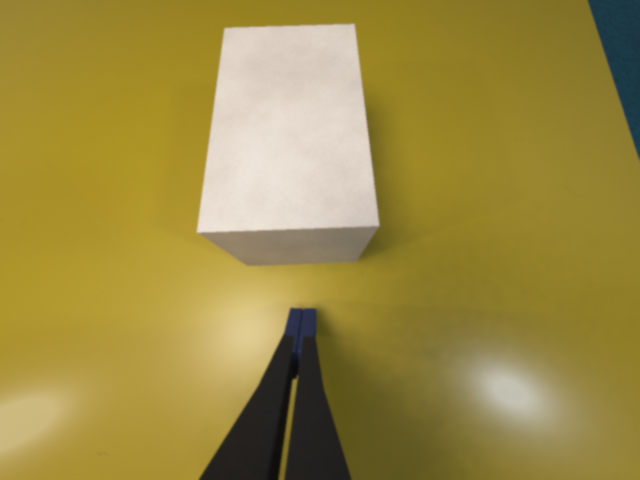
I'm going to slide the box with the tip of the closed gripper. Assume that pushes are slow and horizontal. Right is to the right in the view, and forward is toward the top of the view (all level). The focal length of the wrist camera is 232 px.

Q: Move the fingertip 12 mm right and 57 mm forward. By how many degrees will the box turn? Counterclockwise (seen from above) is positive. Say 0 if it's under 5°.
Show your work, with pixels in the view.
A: The push goes from (303, 319) to (323, 225).
In the view, it goes mostly up.
The center of mass is at (296, 156). Projected to the push's height, it's at (300, 181).
The push's line passes right of the center of mass.
Pushing up, right of the center of mass, turns it counterclockwise.
Answer: 7

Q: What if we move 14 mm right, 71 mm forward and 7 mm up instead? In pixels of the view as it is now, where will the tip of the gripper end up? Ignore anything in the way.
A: (327, 200)
